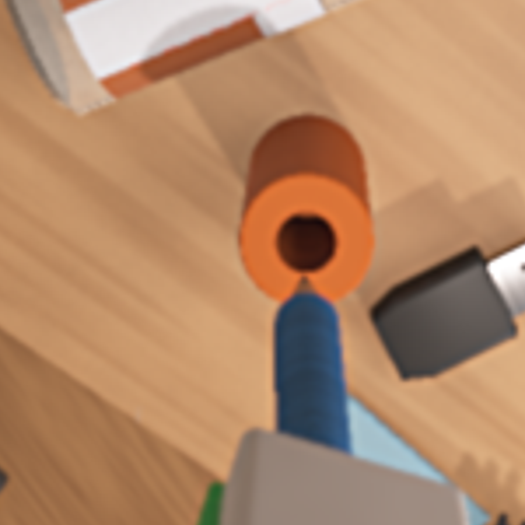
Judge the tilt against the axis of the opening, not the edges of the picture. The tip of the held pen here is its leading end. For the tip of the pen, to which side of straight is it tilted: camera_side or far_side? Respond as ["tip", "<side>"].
["tip", "camera_side"]
